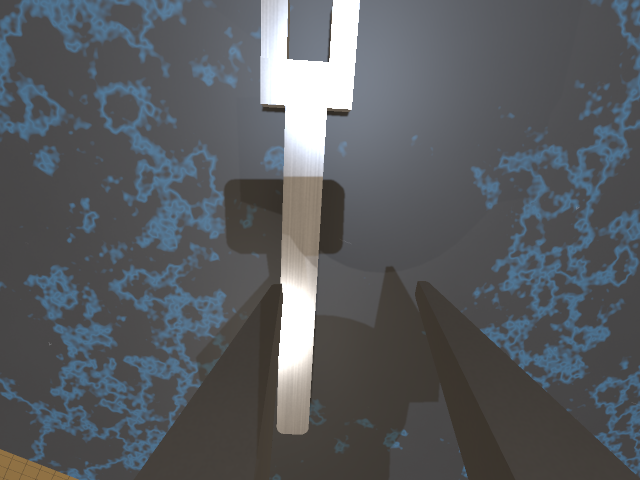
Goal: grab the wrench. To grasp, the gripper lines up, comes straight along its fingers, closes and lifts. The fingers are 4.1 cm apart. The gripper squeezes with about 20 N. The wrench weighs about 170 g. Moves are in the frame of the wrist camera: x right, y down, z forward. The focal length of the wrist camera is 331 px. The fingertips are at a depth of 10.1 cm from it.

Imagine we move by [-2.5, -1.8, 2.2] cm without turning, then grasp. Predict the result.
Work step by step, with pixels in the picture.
Open fingertips: [223, 232] and [333, 230]
Their height above the table: 0.7 cm
Way in: clear.
The fingers overlap it by 0.3 cm from their tips.
Width at the pads: 1.3 cm
Once gripped, the pads press on it head-on.
Weight: about 170 g
Center of mass: [301, 230]
The pads can hold that.
Answer: It's held firmly, and lifts cleanly.

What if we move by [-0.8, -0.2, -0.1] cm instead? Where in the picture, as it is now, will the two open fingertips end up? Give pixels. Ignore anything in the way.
[254, 285] and [389, 283]
